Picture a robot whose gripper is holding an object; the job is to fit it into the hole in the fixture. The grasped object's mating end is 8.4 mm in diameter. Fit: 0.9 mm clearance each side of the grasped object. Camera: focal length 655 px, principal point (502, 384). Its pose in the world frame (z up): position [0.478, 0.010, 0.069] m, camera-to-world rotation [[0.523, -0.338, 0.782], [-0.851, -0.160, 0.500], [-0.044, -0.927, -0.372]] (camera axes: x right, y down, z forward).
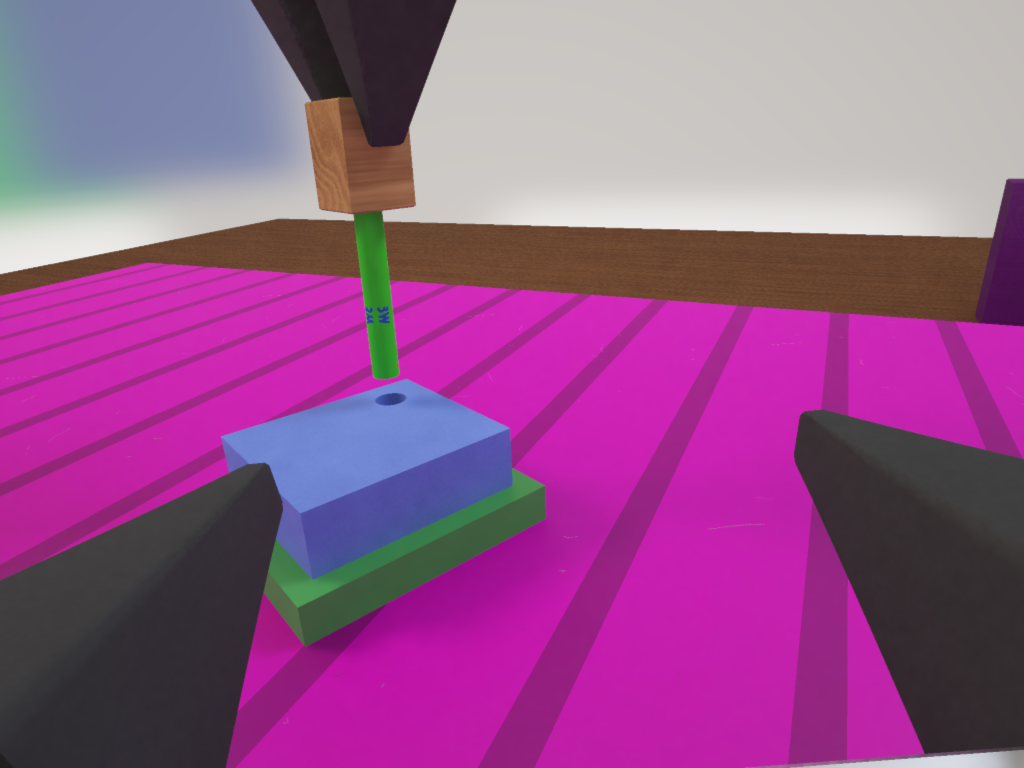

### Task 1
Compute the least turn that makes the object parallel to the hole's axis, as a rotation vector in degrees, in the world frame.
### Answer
[0, 0, 0]
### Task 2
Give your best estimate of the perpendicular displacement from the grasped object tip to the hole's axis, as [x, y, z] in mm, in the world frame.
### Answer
[0.9, 0.1, 0.0]
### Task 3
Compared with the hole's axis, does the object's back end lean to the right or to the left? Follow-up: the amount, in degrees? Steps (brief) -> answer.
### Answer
Tip at (386, 374)
50 mm back along its center line: (367, 213)
If it were straight, that would be at (367, 213)
The difference has a component of 0.5 px to the right
At about 3.51 px/mm, that's 0.5 / 3.51 = 0.1 mm
Its back end leans asin(0.1 / 50) = 0° that way
Final answer: 0 deg
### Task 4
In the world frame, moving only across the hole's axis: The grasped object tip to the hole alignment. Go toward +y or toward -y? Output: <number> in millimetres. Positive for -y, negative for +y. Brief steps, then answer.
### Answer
Move to the right ≈ 0.5 mm, along [0.68, -0.73, 0.00]
Move away from the viewer ≈ 0.7 mm, along [0.73, 0.68, 0.00]
y: 0.5 × -0.73 + 0.7 × 0.68 = 0.1 mm
Final answer: -0.1
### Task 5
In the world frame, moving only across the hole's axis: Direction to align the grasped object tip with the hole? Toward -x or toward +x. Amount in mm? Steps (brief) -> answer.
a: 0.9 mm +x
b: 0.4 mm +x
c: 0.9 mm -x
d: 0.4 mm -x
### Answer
Move to the right ≈ 0.5 mm, along [0.68, -0.73, 0.00]
Move away from the viewer ≈ 0.7 mm, along [0.73, 0.68, 0.00]
x: 0.5 × 0.68 + 0.7 × 0.73 = 0.9 mm
Final answer: a
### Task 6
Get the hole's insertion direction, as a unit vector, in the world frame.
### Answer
[0.00, 0.00, -1.00]
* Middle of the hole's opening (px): (390, 399)
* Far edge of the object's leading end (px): (385, 370)
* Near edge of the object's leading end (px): (386, 379)
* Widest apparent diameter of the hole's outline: 32 px
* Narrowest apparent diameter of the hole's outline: 12 px
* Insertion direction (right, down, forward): [0.04, 0.93, 0.37]
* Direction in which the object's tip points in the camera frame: [0.04, 0.93, 0.36]
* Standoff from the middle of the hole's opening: 8.8 mm
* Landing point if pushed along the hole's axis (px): (389, 400)
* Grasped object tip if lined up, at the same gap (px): (387, 373)
